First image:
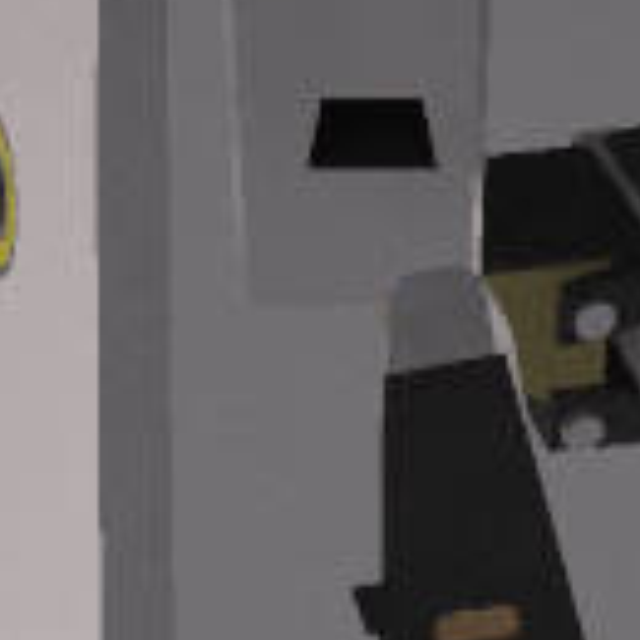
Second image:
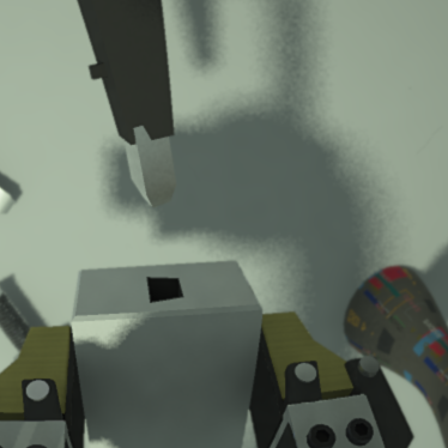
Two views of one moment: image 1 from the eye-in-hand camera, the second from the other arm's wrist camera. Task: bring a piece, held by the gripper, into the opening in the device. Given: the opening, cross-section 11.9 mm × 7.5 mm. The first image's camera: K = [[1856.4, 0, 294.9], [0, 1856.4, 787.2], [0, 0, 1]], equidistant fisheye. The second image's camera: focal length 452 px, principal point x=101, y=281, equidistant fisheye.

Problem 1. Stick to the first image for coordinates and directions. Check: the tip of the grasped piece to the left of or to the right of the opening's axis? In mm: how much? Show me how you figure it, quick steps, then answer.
Tip at x=436, y=286, opening at x=372, y=133
Gap along the axis ≈ 22.2 mm
Pushed straight in, it lands at x=426, y=147
Its miss has a component of 54.0 px right
Scale that way ≈ 11.16 px/mm
Offset = 54.0 / 11.16 = 4.8 mm
Answer: Right, 4.8 mm

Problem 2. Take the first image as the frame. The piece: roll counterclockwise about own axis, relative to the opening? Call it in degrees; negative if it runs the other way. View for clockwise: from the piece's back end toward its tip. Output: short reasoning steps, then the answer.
Across its tip, its midline runs from x=399, y=293 to x=474, y=278
Matched to the opening, that would run from x=399, y=287 to x=474, y=284
So it's rolled about 12° counterclockwise
Answer: 12

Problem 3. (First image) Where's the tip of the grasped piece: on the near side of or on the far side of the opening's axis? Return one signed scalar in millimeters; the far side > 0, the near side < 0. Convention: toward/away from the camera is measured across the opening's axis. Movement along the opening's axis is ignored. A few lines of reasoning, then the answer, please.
The first image: tip at x=436, y=286, opening at x=372, y=133
The second image: tip at x=157, y=200, opening at x=164, y=288
Let g be the gap along the axis, d the offset away from the first image's camera, and s the offset to the right in the first image
s ≈ 4.8 mm
In the first image it looks 12.5 mm out along the axis: 0.5 g + 0.87 d - 0.02 s = 12.5
In the second image it looks 16.9 mm out along the axis: 0.87 g - 0.07 d - 0.48 s = 16.9
Solving: g = 22.2 mm, d = 1.7 mm
Answer: 1.7

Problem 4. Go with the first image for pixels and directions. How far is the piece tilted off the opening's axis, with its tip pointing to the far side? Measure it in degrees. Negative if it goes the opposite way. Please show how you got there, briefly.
If it were straight, the piece would be seen about 35° from end-on
It's seen about 43° from end-on
Its back end leans 43 - 35 = 8° to the far side, so its tip points to the near side
Answer: -8
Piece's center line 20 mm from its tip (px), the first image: x=462, y=467
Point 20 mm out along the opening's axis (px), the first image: x=375, y=255
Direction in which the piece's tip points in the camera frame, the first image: [-0.05, -0.84, 0.54]
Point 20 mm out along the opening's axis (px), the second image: x=162, y=202
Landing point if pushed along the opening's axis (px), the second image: x=160, y=299
